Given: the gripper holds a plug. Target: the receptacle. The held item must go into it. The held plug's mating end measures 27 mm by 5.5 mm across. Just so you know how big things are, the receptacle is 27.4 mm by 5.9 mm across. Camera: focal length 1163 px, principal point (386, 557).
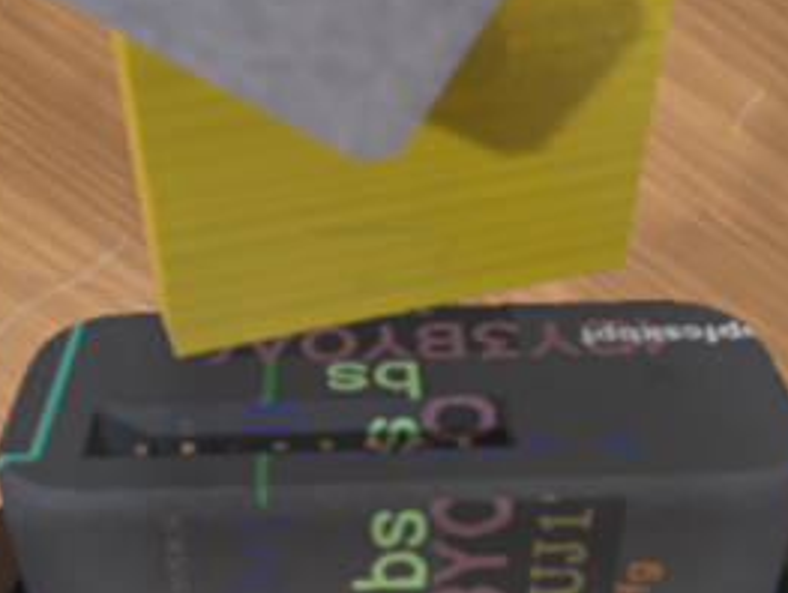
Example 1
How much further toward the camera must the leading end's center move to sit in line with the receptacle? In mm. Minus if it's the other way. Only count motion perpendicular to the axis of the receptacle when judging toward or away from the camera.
-1
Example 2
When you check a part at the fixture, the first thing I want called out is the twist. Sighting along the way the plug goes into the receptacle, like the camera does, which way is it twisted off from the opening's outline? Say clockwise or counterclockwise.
counterclockwise
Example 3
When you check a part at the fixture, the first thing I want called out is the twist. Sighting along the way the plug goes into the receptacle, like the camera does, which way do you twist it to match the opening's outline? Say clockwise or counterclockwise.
clockwise
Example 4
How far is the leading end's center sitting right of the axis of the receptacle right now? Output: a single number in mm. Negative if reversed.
6
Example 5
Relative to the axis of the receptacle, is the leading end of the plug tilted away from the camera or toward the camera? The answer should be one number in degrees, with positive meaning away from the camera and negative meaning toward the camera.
8
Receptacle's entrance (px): (301, 426)
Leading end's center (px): (394, 286)
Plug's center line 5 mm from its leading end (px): (395, 210)
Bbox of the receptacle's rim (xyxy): [80, 396, 519, 458]
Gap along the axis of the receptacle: 10 mm
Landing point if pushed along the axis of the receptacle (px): (395, 427)
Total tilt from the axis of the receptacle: 8°
